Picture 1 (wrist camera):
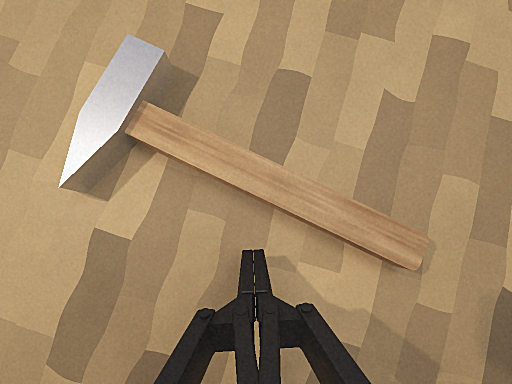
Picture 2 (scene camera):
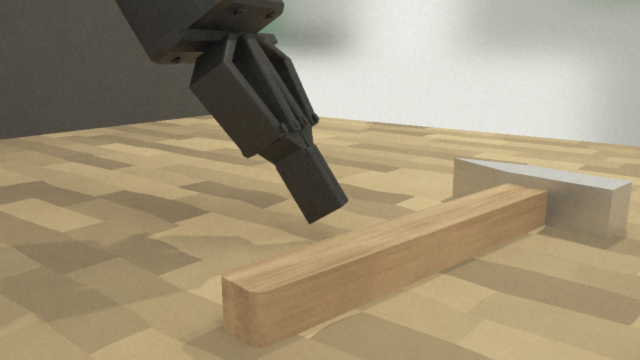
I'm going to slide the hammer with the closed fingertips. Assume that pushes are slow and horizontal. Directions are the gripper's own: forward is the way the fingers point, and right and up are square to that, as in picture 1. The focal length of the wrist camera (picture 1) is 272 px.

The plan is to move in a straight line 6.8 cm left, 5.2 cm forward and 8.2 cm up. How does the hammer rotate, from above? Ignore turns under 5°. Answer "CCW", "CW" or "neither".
CCW

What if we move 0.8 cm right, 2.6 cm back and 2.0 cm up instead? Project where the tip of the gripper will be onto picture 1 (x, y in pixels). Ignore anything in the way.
(271, 264)

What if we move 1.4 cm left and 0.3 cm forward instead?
(229, 261)

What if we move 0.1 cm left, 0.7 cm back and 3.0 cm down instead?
(254, 310)

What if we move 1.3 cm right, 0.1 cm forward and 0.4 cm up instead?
(276, 255)
